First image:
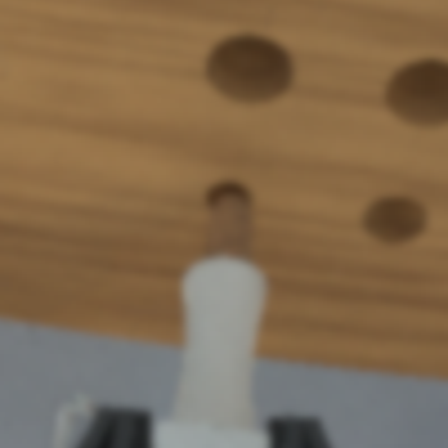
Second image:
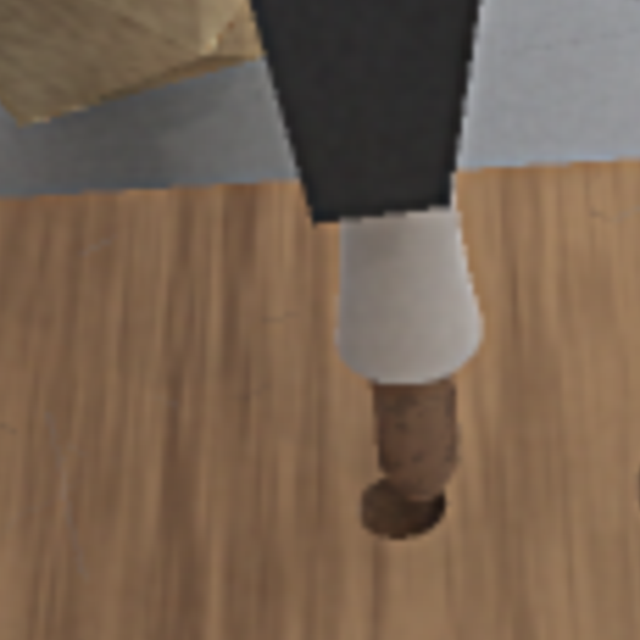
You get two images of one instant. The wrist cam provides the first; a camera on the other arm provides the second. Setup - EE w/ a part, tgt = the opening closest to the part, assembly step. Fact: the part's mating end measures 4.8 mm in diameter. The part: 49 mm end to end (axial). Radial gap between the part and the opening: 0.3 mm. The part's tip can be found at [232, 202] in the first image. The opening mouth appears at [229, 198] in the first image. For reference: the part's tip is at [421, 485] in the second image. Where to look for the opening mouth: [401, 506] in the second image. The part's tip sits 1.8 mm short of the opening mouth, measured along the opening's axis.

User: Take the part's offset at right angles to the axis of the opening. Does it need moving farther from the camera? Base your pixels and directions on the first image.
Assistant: Yes.

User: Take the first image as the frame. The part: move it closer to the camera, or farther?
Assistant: Farther

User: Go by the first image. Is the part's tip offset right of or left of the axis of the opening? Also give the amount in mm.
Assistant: 0.4 mm right

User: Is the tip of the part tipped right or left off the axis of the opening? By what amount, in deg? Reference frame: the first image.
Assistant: 1° left
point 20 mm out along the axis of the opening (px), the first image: [211, 338]
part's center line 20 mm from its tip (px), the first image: [219, 346]
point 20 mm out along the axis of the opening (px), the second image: [379, 244]
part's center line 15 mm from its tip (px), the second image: [405, 295]
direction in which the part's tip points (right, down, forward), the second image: [0.04, 0.84, 0.54]
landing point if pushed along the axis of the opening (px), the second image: [423, 508]
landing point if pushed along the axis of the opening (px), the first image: [234, 190]
